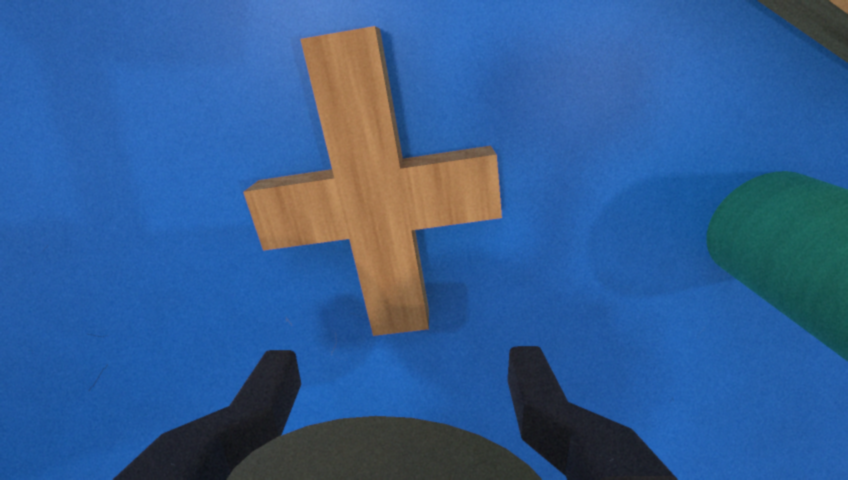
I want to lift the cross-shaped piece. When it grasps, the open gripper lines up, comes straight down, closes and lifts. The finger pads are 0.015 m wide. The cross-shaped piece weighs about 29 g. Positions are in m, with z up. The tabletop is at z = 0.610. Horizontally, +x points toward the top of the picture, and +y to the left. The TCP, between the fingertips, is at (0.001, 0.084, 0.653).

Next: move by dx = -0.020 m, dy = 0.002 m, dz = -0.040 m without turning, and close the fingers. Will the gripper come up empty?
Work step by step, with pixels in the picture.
Open fingertips: (326, 341) and (482, 338)
Their height above the table: 0.003 m
Way in: clear.
Between the pads: nothing. They close 0.002 m to the side of it.
Answer: Yes.

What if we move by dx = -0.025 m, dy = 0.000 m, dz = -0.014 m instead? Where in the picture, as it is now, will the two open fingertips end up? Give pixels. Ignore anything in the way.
(317, 396) and (496, 394)

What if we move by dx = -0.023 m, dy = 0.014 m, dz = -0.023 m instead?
(286, 374) and (455, 372)

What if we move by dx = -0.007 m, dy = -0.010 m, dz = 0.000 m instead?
(334, 386) and (539, 384)

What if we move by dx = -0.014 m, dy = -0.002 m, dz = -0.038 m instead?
(333, 330) and (493, 328)

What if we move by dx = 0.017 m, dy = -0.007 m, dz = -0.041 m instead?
(341, 260) and (511, 256)

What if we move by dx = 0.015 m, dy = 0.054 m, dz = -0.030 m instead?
(167, 276) and (345, 272)
